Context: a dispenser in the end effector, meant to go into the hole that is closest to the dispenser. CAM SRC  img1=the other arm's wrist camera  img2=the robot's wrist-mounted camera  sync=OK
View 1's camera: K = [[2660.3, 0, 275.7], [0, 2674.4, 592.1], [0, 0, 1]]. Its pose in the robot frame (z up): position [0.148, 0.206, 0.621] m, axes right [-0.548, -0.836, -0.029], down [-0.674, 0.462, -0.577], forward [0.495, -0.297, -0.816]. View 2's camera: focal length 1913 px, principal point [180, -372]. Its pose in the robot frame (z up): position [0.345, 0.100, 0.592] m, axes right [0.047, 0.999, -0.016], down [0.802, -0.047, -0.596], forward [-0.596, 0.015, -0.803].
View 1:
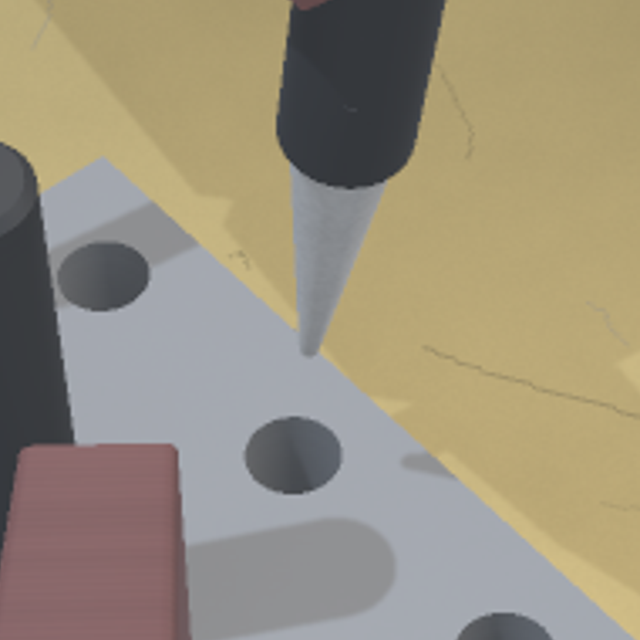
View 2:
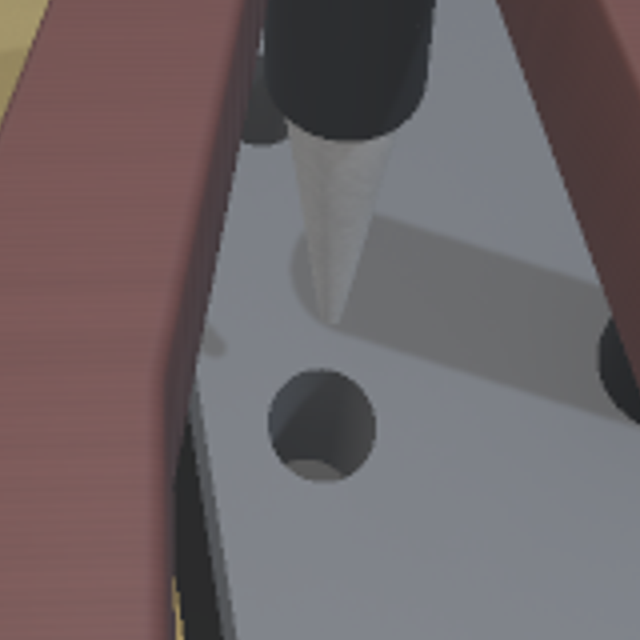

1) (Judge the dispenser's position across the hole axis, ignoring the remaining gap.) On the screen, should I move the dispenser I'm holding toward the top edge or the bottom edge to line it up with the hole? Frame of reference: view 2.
bottom

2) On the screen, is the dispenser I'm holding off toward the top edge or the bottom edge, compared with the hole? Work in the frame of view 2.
top

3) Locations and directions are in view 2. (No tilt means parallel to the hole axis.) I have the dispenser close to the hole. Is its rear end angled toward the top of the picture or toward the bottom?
Top

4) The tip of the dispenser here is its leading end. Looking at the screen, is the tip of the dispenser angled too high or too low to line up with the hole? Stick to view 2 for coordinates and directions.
Too low

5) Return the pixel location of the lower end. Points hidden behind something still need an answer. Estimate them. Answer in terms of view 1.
[309, 348]

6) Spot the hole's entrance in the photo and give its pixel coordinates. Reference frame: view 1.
[293, 455]

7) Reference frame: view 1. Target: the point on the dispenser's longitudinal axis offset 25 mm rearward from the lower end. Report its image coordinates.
[333, 206]

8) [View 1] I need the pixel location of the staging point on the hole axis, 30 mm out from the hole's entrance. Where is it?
[286, 264]

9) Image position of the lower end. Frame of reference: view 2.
[330, 313]

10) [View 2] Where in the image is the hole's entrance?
[322, 424]

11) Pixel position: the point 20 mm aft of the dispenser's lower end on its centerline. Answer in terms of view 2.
[338, 191]

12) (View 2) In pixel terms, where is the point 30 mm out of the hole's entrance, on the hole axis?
[337, 331]

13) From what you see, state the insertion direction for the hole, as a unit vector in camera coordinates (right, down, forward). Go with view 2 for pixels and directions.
[0.02, 0.60, 0.80]

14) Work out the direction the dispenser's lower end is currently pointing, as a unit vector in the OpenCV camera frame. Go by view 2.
[0.02, 0.74, 0.67]

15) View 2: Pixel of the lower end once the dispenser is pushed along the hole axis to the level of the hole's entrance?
[320, 381]

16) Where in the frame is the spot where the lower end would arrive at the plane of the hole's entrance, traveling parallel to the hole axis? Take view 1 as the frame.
[312, 481]

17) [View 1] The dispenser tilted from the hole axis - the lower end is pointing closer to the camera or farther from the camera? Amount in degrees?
10 deg farther

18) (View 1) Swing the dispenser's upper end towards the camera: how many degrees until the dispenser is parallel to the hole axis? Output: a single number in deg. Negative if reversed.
-10
